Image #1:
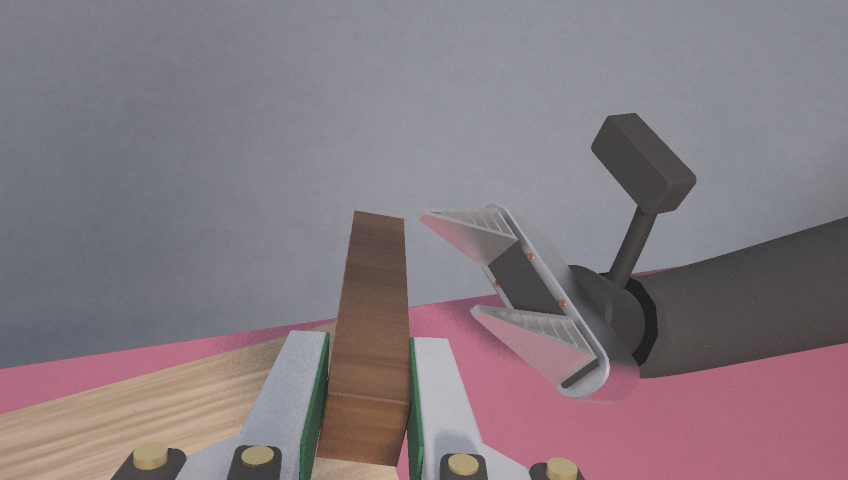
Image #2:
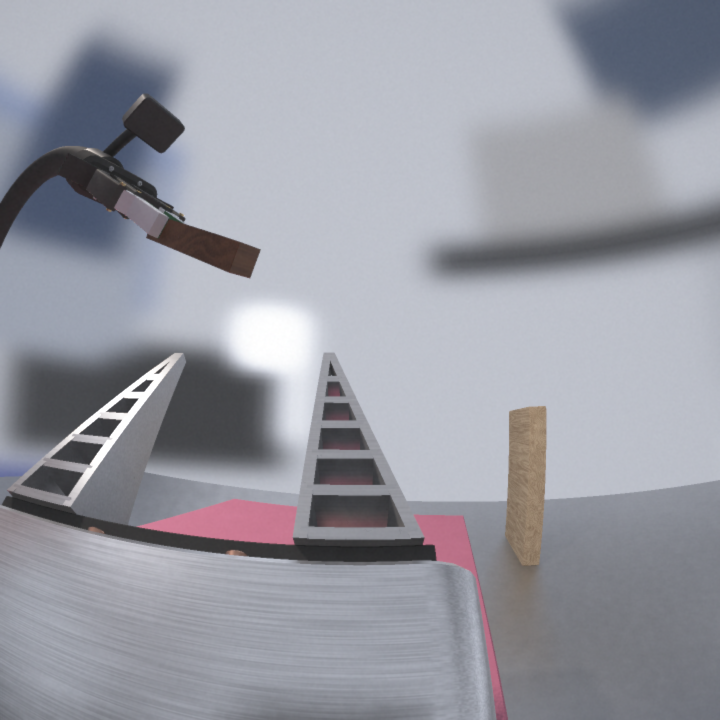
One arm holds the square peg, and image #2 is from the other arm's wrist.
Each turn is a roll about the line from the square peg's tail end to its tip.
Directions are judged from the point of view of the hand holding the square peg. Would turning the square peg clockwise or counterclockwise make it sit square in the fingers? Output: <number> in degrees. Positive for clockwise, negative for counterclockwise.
-6.5
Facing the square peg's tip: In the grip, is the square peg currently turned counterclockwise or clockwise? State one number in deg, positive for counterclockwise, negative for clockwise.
6.5
